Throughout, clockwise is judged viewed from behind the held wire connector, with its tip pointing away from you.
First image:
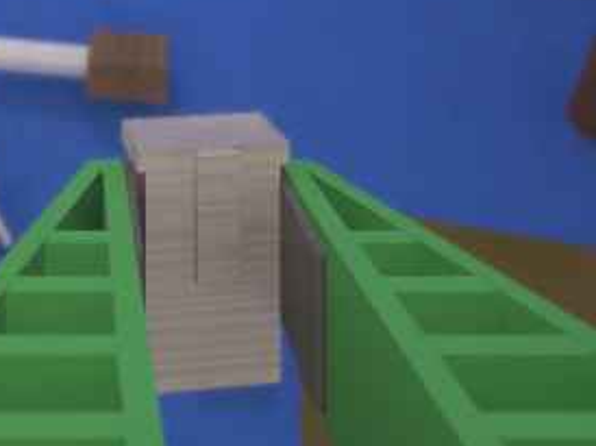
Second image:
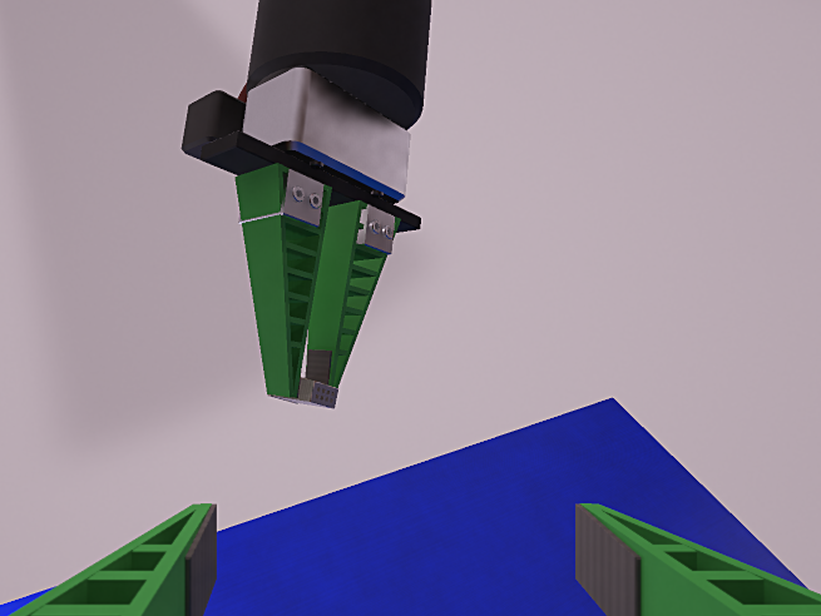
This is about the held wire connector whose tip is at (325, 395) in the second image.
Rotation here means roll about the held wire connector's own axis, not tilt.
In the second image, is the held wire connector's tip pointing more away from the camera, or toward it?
Toward

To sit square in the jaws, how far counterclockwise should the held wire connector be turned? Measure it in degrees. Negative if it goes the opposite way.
-8
